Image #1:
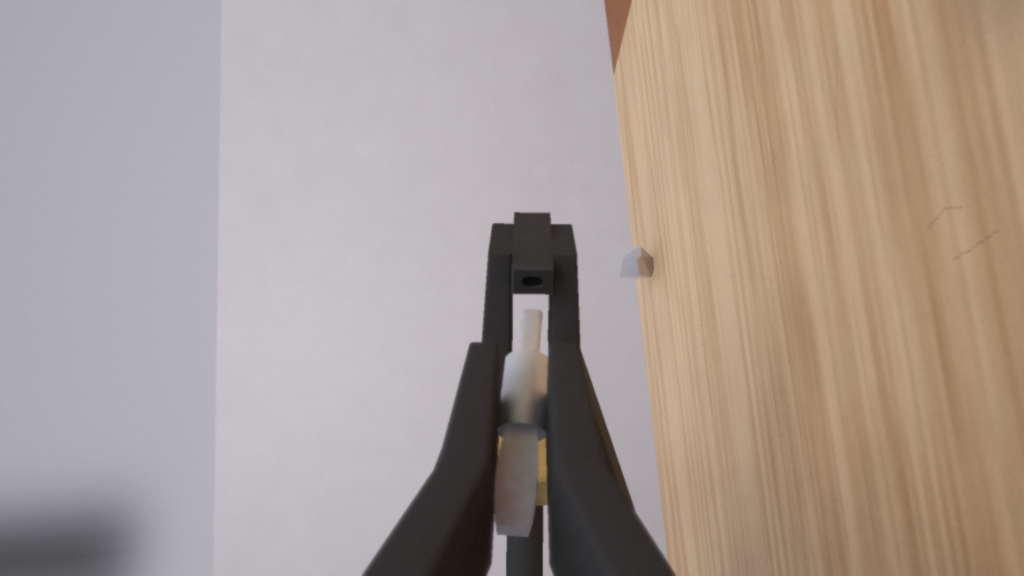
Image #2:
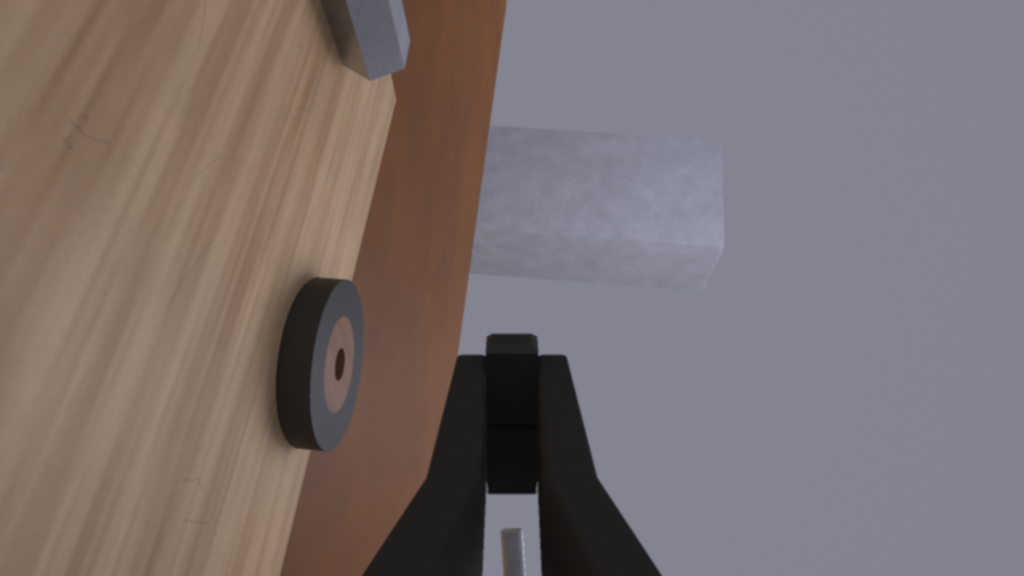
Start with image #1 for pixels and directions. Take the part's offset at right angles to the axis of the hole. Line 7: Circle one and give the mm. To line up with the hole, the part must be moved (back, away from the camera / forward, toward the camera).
Forward, toward the camera, 2.0 mm
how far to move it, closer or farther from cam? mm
closer, 2.0 mm
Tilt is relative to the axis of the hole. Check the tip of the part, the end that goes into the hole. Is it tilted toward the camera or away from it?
Toward the camera
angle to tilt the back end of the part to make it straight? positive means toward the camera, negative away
+15°
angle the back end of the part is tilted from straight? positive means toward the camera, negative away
-15°
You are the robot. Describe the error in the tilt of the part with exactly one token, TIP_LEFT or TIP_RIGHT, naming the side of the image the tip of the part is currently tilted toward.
TIP_RIGHT
